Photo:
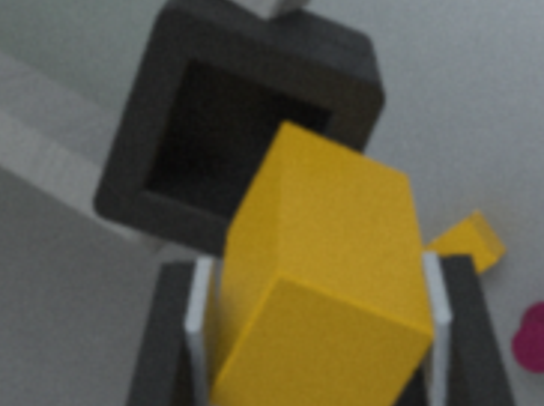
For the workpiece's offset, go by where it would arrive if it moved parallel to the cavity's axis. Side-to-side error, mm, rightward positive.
11.9 mm
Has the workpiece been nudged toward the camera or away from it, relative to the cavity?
Away from it
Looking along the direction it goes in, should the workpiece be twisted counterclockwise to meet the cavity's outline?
Yes.
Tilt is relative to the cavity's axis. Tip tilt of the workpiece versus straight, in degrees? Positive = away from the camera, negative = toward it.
-5°
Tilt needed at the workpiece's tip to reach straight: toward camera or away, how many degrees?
Away, 5°
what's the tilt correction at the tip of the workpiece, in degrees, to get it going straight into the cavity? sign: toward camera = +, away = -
-5°
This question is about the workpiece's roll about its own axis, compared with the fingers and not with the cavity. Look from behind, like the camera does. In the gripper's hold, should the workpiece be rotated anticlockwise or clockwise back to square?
It should be rotated anticlockwise by 27 degrees.
